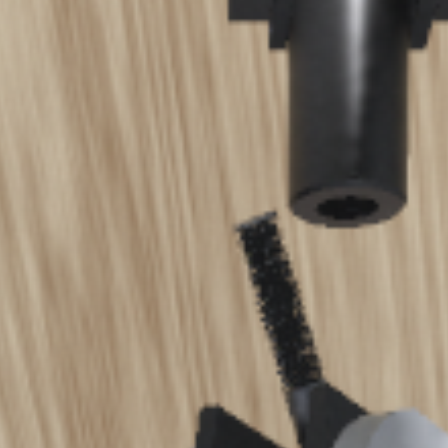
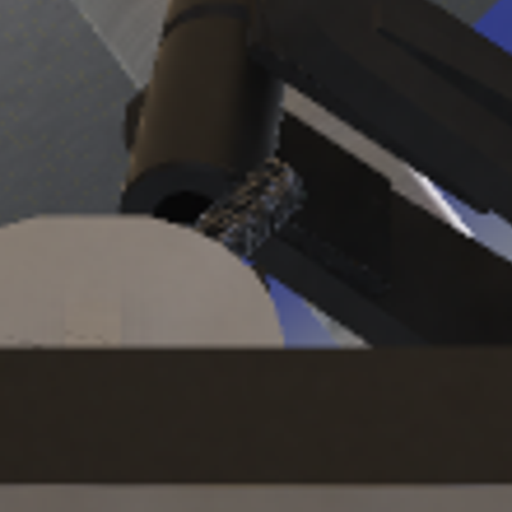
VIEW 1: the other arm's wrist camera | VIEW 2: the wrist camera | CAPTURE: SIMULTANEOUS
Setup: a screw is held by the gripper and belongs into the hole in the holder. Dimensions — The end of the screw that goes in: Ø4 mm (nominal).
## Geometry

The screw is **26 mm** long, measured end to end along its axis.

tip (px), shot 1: (254,218)
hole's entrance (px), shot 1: (347,208)
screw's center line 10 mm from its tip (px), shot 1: (291,341)
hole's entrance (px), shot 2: (189,221)
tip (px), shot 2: (281,184)
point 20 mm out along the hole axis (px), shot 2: (147,429)
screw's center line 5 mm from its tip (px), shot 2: (236,225)
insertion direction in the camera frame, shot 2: [0.16, -0.71, 0.69]
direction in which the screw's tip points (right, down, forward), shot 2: [0.63, -0.58, 0.52]
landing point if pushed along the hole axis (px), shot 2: (283,171)
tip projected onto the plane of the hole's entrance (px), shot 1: (254,200)

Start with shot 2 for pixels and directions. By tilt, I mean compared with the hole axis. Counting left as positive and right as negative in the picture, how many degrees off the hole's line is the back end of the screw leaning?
29°

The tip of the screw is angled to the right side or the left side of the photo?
It is angled to the right side.

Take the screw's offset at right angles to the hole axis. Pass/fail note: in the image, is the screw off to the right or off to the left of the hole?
Off to the right

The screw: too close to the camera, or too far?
Too close

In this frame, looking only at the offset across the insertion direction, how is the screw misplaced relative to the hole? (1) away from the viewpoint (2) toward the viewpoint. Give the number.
2

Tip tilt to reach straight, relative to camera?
5° away from the camera.

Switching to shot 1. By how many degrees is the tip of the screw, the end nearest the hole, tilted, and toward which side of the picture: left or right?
18° to the left

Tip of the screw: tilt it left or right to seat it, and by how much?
Right by 18°
